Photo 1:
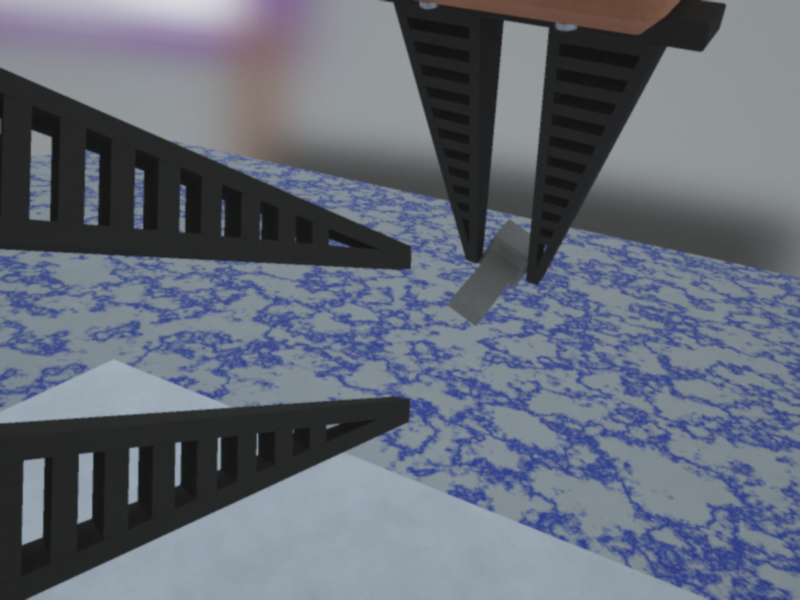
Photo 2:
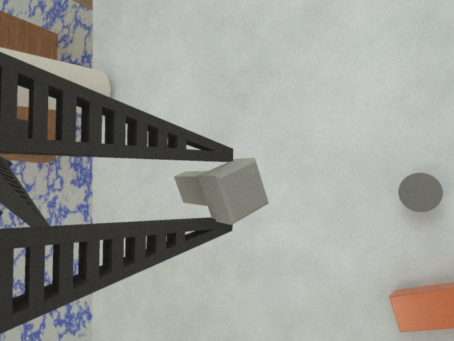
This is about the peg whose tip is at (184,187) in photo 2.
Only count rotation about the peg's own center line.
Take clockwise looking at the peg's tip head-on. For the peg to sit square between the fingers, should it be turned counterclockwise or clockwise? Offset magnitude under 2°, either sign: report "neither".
Counterclockwise
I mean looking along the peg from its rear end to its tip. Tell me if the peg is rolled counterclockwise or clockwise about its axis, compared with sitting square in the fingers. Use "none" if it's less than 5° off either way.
Counterclockwise
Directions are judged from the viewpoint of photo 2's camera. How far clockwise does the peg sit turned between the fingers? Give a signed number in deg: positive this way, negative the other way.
-22
